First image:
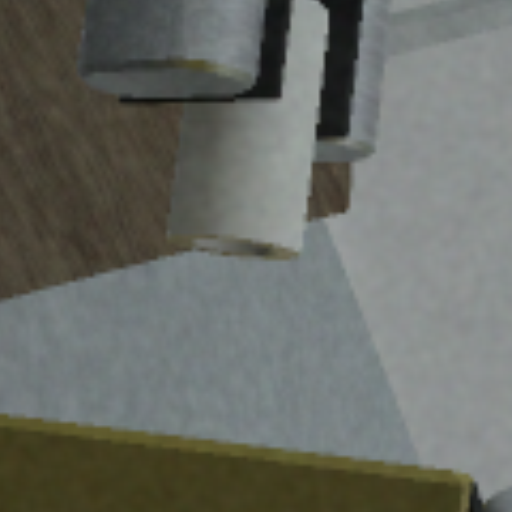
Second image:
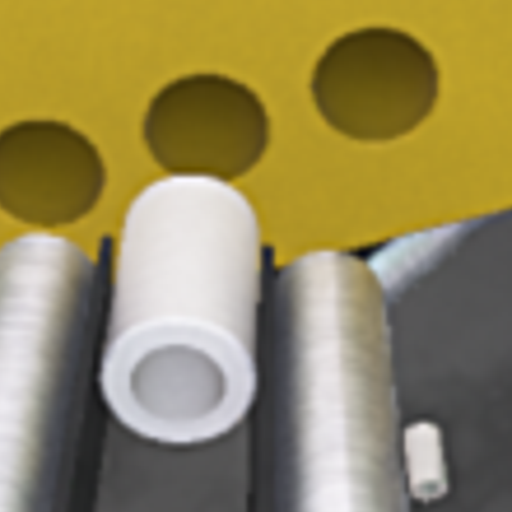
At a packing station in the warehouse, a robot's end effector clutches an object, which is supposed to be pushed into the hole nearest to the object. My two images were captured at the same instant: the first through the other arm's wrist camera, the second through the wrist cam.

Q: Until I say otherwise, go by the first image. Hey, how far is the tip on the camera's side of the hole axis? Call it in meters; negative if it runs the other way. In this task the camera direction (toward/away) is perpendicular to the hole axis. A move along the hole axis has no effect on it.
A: -0.0011

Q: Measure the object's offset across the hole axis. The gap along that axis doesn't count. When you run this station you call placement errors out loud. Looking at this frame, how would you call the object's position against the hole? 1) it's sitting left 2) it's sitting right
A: 1

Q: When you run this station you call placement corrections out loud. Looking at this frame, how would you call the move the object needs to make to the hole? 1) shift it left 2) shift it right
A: 2
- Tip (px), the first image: (233, 247)
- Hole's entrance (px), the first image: (220, 442)
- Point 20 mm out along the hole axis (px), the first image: (256, 161)
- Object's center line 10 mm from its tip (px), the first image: (250, 112)
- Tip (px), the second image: (191, 234)
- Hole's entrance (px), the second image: (206, 132)
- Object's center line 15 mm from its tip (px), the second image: (180, 354)
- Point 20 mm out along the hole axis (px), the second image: (195, 264)
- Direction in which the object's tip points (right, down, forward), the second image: [0.02, -0.50, 0.86]
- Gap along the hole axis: 0.0139 m
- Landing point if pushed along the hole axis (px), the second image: (199, 146)
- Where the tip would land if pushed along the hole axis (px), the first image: (209, 440)

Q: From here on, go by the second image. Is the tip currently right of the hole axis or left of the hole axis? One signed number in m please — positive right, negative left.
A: -0.0005

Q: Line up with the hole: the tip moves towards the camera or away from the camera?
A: Towards

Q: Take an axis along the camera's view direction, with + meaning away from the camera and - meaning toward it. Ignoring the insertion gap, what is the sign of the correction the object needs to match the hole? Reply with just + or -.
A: -
